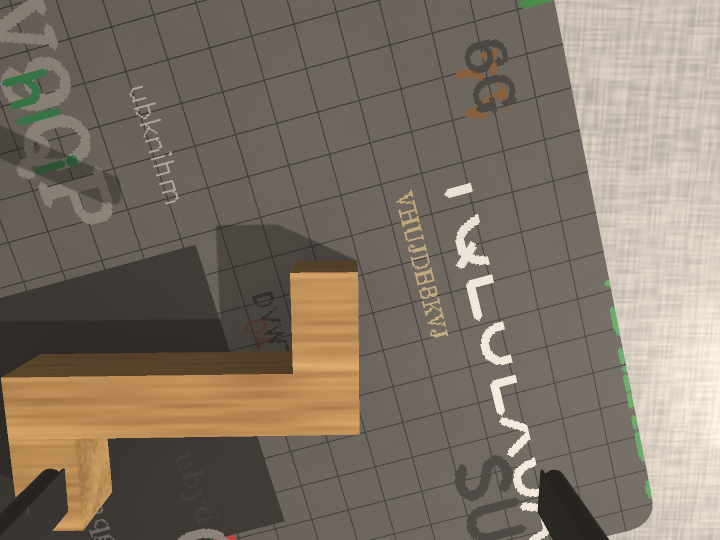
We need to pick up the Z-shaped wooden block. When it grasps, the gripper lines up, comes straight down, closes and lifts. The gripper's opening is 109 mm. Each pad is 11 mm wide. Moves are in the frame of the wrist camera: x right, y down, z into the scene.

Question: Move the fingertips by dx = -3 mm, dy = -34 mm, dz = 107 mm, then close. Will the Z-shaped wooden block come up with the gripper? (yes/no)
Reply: yes

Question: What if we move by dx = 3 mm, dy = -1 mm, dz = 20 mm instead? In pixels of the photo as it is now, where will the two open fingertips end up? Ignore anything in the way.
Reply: (115, 457) and (525, 458)

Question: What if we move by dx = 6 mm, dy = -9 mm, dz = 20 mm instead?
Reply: (130, 426) and (538, 427)

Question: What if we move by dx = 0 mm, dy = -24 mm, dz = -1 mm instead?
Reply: (62, 385) and (538, 388)
